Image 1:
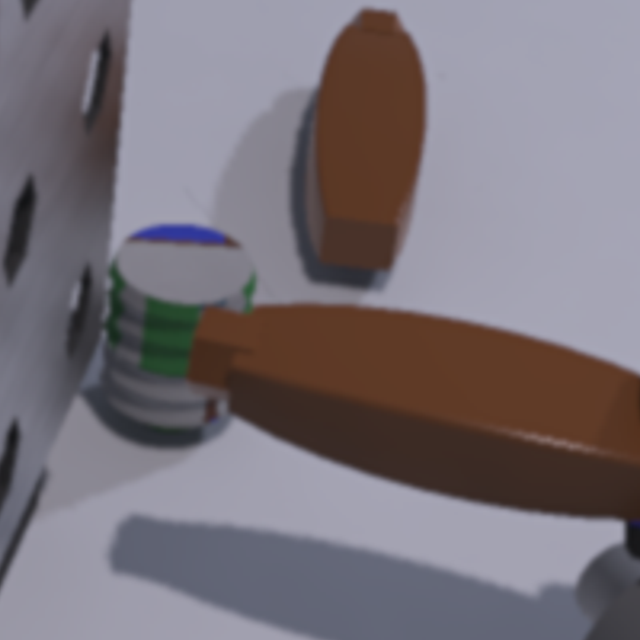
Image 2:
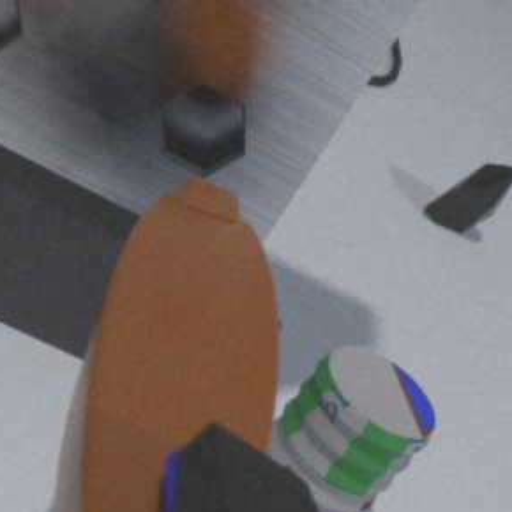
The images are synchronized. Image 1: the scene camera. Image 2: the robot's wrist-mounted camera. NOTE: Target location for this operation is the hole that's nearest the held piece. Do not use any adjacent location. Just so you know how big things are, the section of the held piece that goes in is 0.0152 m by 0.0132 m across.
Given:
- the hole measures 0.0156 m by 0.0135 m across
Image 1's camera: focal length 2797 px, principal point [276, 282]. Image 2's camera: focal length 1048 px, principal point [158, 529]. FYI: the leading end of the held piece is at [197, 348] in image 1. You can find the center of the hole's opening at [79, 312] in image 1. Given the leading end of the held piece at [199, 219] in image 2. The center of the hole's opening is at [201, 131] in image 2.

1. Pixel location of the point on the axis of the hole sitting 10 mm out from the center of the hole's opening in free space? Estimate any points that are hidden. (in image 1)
[139, 325]
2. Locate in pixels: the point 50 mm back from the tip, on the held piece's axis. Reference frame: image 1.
[501, 418]
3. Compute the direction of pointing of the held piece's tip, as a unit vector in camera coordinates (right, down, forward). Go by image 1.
[-0.97, -0.22, 0.13]
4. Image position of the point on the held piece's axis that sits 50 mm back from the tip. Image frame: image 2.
[168, 407]
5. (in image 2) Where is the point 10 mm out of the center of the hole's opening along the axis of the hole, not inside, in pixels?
[198, 157]
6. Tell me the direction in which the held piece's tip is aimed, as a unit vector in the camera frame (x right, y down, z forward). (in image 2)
[0.11, -0.69, 0.72]
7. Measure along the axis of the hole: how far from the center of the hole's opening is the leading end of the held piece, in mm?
19.1 mm
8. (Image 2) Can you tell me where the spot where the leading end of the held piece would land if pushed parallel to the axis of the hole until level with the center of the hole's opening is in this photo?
[206, 165]
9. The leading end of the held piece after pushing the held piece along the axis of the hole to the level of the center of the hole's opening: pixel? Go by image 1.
[83, 324]
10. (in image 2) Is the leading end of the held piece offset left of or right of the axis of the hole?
Right
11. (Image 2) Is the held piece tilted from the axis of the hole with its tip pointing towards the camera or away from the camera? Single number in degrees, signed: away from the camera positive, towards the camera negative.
1
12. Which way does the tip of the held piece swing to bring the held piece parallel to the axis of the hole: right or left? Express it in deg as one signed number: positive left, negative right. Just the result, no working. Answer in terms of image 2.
1
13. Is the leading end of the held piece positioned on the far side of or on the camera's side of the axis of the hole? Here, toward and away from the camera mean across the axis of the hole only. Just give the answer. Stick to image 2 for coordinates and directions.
Far side
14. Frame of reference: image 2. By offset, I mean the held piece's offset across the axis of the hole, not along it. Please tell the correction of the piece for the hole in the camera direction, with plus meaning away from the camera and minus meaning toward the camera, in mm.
-5.9 mm
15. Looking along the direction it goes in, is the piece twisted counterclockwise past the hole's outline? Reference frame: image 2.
Yes.
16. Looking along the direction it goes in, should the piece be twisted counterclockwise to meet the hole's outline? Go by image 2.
No.
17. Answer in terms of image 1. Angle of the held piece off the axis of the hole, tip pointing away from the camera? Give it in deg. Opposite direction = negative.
1
